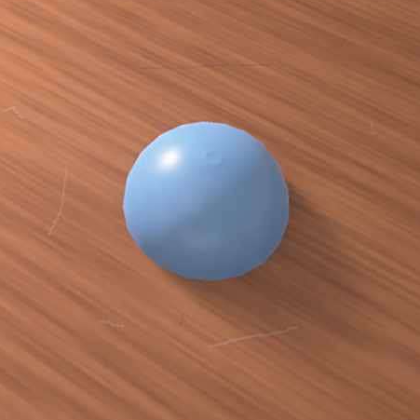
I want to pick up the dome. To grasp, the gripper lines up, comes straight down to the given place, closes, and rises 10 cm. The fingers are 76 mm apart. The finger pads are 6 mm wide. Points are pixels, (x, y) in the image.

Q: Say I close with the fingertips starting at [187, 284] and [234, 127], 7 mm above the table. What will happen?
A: It's held firmly, and lifts cleanly.
